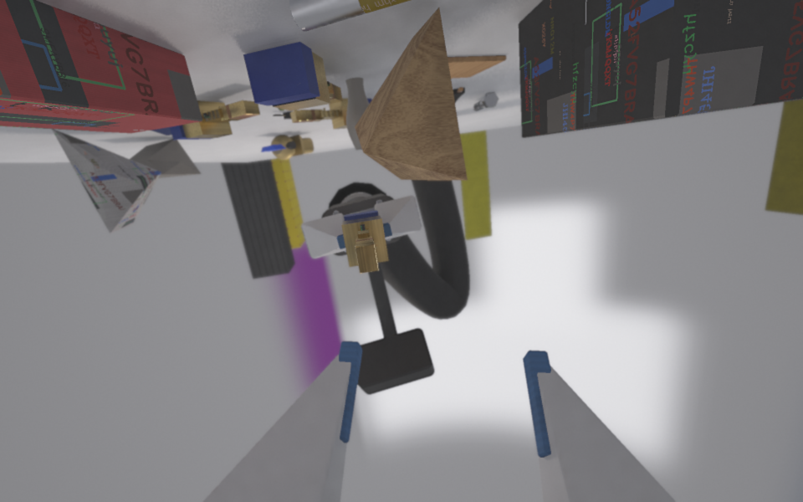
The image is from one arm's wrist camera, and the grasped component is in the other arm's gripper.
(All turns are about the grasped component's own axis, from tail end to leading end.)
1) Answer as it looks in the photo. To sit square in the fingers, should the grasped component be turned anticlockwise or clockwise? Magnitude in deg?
anticlockwise, 6°
